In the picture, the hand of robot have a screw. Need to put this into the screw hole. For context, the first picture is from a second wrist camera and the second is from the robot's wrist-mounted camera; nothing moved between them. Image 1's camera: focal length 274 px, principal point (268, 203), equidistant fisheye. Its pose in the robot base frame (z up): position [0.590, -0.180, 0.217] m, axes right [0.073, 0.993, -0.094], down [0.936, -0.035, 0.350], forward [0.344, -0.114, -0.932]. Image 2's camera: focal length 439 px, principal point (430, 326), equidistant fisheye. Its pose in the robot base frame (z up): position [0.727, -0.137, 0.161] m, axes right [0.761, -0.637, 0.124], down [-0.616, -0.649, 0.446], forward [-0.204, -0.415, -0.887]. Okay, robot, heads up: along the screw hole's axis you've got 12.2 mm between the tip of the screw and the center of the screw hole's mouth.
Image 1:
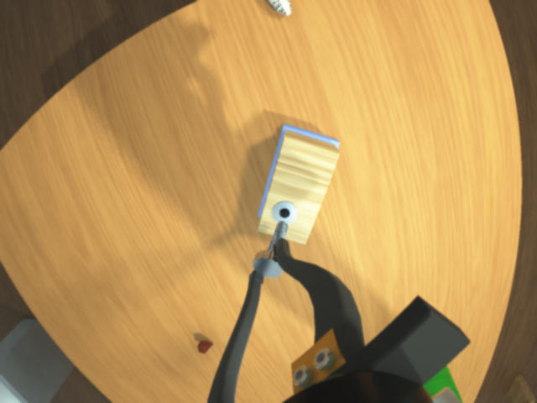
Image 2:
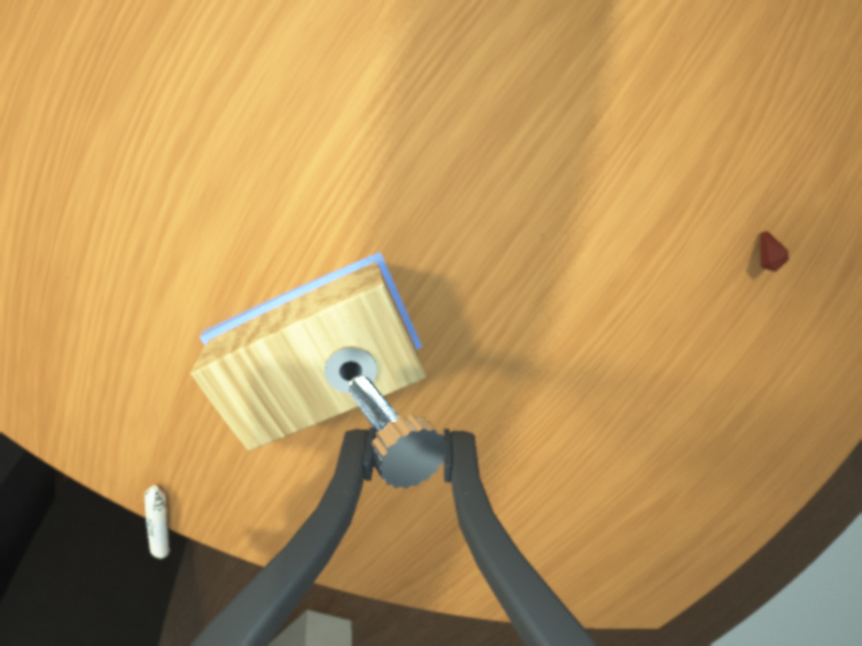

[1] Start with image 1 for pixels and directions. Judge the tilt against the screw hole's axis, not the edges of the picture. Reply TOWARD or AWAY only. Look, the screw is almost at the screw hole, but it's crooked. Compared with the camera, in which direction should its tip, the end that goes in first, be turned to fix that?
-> AWAY
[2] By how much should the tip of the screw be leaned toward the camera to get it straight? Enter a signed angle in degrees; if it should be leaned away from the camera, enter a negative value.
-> -14.9°
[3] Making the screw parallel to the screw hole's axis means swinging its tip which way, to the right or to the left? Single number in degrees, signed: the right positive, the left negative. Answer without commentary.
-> -8.1
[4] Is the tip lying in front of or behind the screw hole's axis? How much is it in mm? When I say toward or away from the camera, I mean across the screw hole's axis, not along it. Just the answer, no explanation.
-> 3.0 mm behind
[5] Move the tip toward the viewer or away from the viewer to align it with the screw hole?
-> toward
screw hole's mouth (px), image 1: (284, 213)
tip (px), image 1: (283, 224)
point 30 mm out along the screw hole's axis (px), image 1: (281, 234)
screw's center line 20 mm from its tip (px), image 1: (275, 245)
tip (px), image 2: (359, 385)
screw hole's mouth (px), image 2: (350, 371)
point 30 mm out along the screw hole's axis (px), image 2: (355, 423)
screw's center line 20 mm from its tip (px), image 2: (384, 419)
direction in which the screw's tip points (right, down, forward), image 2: [-0.47, -0.37, 0.80]
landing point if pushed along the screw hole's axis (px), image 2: (357, 367)
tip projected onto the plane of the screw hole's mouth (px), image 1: (284, 216)
